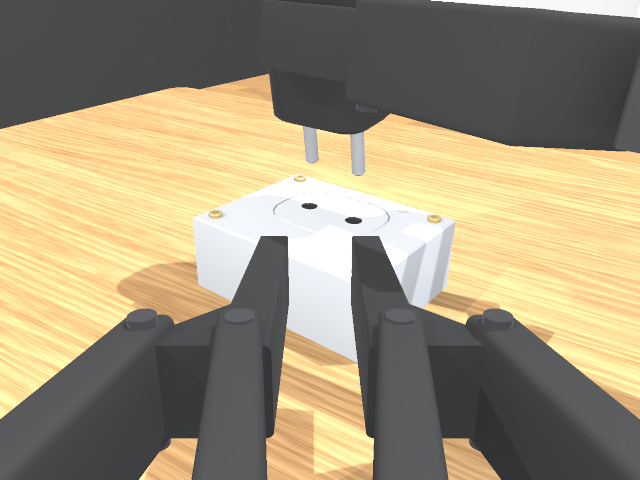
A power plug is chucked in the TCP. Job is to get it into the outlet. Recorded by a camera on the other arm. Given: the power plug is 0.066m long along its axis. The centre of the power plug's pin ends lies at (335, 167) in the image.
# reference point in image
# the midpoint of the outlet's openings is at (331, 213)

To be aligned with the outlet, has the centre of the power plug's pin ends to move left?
yes

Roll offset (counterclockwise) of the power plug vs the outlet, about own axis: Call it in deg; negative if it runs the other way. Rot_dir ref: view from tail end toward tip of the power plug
0

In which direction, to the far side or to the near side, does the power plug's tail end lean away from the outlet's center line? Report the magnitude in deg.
near side, 6 degrees

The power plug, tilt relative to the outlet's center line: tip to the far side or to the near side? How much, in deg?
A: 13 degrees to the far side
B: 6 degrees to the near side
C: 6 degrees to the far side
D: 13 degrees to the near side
C
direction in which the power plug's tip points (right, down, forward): [0.07, 0.84, 0.54]
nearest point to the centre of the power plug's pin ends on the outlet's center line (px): (332, 166)
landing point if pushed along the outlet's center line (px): (333, 213)
